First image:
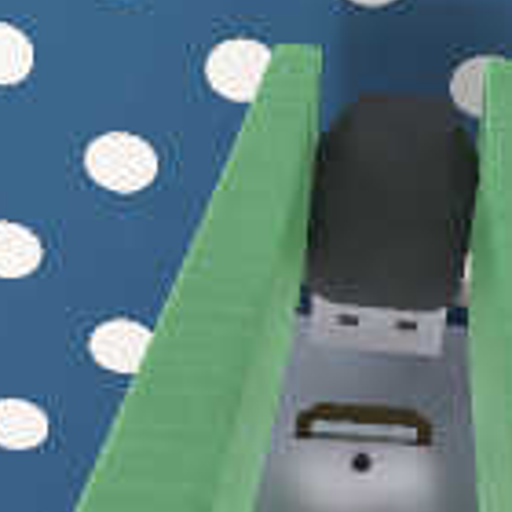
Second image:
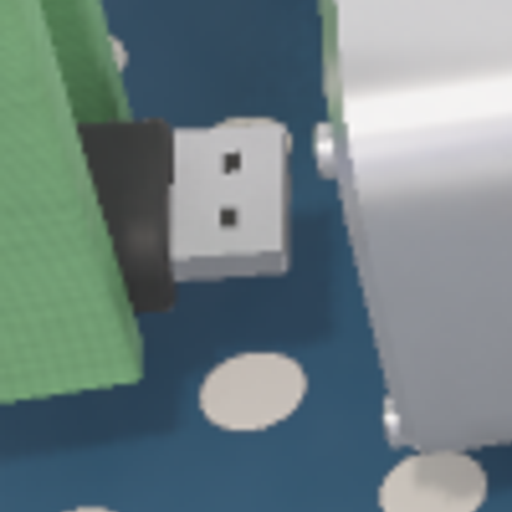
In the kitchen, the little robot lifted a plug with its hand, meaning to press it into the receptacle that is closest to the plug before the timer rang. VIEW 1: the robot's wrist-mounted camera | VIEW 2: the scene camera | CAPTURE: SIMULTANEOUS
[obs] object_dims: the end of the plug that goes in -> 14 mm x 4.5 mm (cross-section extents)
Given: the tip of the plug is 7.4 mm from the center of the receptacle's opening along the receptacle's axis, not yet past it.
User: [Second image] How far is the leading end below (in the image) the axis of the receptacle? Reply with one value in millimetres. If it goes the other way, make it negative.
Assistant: 3.3
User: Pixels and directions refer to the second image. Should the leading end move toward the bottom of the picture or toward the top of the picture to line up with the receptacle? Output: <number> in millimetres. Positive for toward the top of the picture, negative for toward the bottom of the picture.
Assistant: 3.3
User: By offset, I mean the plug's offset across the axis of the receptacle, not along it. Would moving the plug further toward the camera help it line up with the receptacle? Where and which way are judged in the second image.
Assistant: Yes
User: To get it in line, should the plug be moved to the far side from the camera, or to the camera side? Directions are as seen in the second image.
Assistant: To the camera side, 3.9 mm.
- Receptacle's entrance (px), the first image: (364, 423)
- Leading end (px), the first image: (375, 334)
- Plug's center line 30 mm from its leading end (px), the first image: (403, 118)
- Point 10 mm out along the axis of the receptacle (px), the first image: (370, 351)
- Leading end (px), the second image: (288, 205)
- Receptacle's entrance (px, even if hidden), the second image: (370, 152)
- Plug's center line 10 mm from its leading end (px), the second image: (159, 214)
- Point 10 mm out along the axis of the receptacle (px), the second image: (243, 171)
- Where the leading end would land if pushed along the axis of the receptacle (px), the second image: (380, 191)
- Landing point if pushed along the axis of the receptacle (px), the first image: (371, 386)
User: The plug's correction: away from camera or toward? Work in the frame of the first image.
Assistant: Toward the camera.
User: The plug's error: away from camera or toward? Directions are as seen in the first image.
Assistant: Away from the camera.
